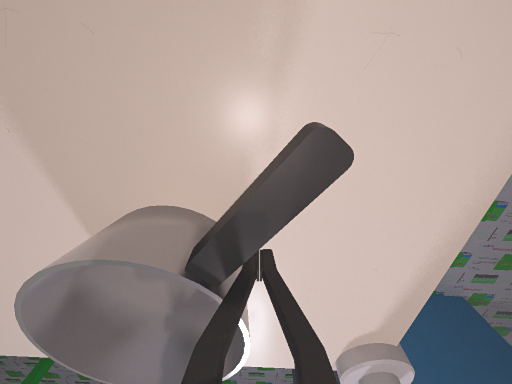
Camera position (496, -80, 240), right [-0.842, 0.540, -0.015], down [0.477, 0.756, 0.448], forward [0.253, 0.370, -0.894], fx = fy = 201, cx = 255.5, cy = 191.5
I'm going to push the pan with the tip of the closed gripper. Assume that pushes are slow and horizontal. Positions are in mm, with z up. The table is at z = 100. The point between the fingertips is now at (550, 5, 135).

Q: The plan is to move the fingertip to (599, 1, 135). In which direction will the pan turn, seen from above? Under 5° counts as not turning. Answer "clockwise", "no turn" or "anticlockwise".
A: no turn

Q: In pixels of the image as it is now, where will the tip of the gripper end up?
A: (201, 277)

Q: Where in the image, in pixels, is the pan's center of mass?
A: (168, 283)

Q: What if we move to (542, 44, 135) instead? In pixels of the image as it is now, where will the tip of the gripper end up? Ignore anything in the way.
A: (296, 282)

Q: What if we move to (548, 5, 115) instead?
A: (262, 234)

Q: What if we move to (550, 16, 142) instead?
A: (267, 272)

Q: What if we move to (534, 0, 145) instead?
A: (276, 250)

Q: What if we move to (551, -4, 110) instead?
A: (252, 224)
